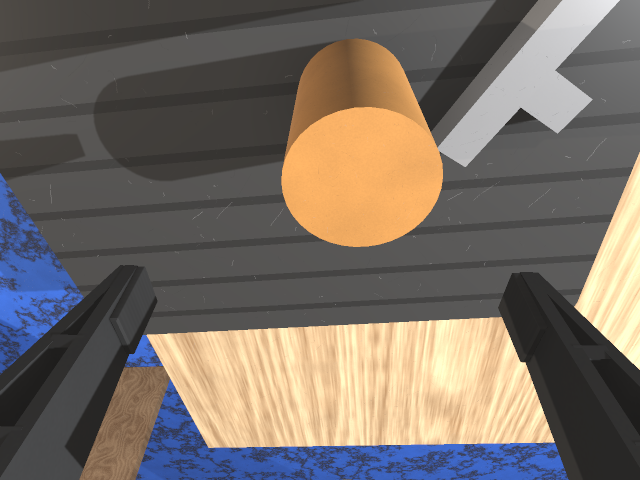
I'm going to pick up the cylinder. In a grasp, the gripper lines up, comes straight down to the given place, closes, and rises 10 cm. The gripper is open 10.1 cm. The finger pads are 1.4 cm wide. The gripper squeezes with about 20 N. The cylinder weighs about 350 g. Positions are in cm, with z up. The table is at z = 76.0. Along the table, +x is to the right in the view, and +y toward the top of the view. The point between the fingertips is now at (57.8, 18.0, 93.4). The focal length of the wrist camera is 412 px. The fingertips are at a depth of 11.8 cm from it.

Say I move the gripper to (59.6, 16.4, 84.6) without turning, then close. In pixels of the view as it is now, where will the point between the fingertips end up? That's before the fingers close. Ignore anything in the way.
(367, 179)

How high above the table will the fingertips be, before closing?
8.6 cm

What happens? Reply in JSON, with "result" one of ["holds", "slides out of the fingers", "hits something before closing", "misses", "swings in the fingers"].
{"result": "holds"}

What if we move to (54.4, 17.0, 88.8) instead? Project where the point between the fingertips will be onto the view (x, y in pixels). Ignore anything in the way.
(240, 220)

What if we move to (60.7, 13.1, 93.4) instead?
(407, 384)

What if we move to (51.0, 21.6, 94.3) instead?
(19, 197)
